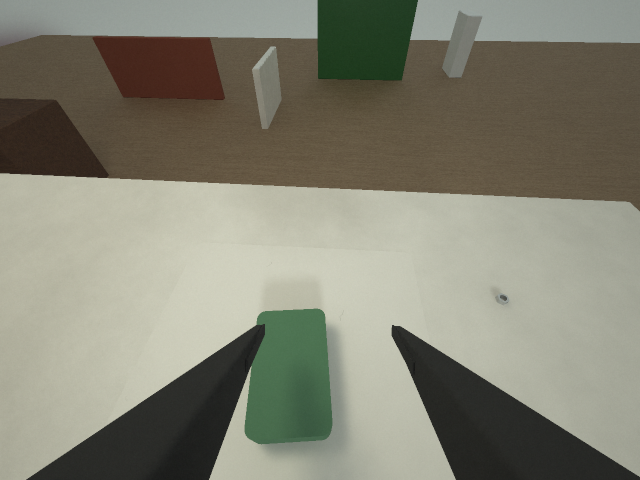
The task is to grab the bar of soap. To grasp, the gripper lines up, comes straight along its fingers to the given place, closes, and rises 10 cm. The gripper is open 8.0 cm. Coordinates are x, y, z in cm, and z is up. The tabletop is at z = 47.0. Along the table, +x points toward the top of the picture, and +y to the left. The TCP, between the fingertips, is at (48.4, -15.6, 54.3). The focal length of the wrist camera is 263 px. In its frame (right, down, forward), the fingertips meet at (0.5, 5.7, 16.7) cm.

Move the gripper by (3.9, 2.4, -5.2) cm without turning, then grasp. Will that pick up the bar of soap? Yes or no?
Yes

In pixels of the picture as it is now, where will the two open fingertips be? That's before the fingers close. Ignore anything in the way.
(253, 311) and (344, 311)

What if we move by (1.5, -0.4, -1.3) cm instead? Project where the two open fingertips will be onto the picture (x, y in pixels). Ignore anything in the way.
(276, 315) and (390, 316)

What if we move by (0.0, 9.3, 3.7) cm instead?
(78, 300) and (228, 301)

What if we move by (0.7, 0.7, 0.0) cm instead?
(256, 318) and (378, 319)

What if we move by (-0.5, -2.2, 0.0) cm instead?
(299, 336) and (428, 338)
